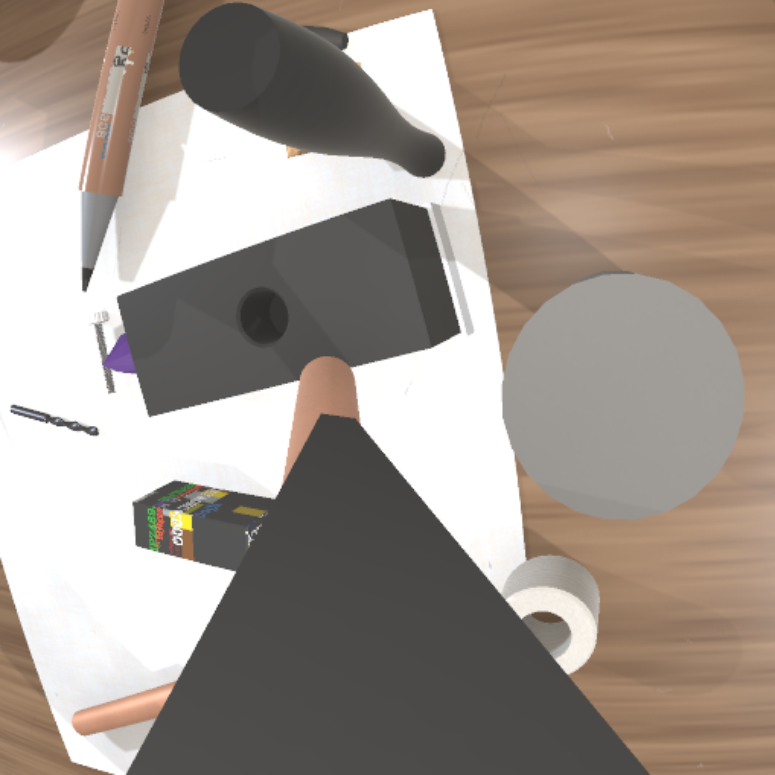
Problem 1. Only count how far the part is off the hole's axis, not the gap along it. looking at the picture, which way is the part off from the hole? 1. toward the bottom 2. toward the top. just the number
1
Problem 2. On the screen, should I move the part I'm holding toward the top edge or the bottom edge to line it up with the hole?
top
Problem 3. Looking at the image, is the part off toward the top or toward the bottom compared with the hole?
It's off toward the bottom of the image.
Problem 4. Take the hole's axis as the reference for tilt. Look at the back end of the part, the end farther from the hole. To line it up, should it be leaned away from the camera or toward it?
Away
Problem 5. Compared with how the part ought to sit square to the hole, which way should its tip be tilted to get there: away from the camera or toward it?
Toward it
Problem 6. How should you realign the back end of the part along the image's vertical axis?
Tilt it up
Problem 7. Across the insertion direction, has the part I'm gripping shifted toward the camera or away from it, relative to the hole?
It has shifted toward the camera.
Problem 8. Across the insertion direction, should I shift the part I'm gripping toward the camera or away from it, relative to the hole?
I should shift it away from the camera.
